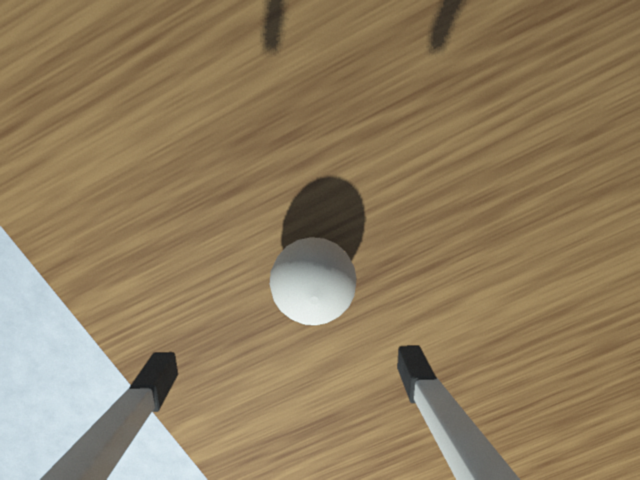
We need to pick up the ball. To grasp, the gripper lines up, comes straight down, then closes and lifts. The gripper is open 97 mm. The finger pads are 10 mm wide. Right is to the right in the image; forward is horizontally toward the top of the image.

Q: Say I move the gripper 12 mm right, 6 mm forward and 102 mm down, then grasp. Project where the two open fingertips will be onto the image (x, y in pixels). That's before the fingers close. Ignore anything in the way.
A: [244, 265] and [379, 262]

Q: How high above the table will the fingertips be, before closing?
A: 55 mm

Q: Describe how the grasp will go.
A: It slips out of the fingers as they lift.
